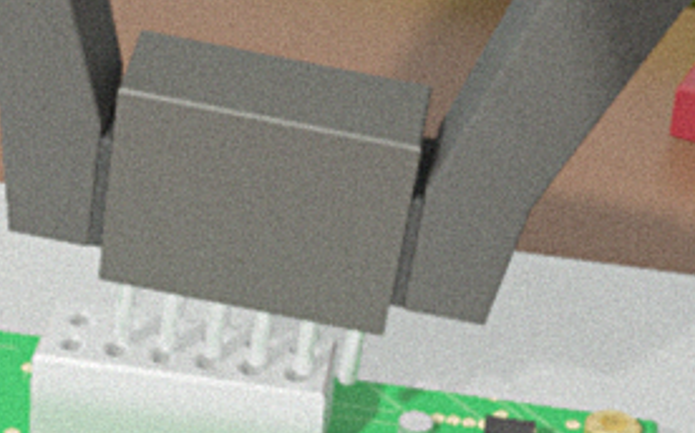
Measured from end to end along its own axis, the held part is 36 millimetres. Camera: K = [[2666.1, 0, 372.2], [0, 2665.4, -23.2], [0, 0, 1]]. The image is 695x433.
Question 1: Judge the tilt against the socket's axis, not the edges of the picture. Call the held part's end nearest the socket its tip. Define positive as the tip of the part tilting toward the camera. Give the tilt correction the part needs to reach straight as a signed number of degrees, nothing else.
9.7

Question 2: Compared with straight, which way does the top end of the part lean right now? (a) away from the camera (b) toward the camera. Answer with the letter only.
b

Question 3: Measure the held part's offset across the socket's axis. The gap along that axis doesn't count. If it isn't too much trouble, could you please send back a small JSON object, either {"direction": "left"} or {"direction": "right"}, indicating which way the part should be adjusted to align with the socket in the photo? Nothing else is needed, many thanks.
{"direction": "left"}

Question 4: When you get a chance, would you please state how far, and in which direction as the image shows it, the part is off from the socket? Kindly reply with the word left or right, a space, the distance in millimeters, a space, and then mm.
right 5.7 mm

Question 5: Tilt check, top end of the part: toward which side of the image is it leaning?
Right

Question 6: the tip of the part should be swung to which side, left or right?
right
